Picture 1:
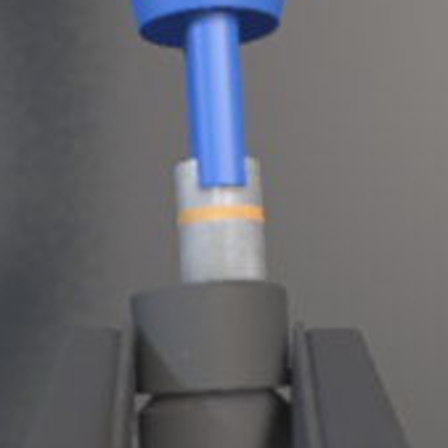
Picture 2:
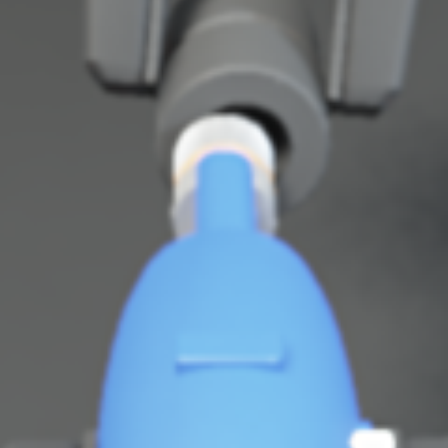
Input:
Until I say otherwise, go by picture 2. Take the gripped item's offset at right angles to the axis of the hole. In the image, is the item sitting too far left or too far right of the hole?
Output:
Left
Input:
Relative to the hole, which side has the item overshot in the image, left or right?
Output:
Left
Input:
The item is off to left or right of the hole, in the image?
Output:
Left
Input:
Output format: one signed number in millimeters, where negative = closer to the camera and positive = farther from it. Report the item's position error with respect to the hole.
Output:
1
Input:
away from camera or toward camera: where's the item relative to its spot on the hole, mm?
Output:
away from camera, 1 mm
